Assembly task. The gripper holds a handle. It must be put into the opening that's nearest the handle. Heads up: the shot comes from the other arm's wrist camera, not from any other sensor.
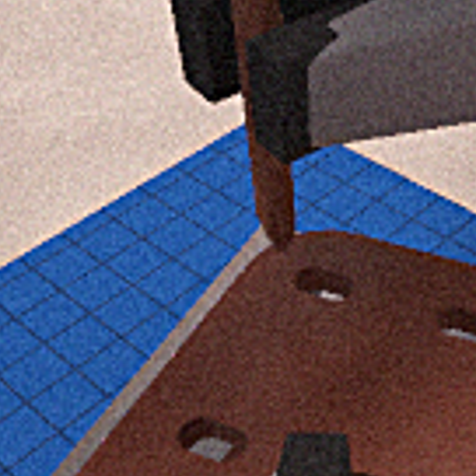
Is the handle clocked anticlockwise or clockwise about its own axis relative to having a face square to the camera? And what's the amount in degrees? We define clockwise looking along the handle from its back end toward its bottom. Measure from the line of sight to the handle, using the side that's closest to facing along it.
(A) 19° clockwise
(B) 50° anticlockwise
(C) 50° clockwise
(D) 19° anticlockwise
D
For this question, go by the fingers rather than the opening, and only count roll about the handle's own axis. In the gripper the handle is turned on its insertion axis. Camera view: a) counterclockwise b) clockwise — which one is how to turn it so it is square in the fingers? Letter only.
a
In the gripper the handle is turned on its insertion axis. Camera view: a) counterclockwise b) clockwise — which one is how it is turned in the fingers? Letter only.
b
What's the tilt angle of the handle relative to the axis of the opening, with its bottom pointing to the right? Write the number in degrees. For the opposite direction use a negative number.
-6
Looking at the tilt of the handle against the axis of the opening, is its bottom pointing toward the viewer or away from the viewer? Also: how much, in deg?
away, 4°
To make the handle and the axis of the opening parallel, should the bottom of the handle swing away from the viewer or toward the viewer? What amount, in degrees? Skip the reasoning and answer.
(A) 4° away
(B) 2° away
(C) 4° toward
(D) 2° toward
C
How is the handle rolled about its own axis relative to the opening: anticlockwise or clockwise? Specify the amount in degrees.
clockwise, 38°
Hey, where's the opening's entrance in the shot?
(323, 283)
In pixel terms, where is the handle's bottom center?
(277, 239)
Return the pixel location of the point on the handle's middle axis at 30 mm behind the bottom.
(263, 87)
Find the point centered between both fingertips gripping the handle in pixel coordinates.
(226, 75)
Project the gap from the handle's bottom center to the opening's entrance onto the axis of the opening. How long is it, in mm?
11.9 mm
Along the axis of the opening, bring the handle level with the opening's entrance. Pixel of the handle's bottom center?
(289, 288)
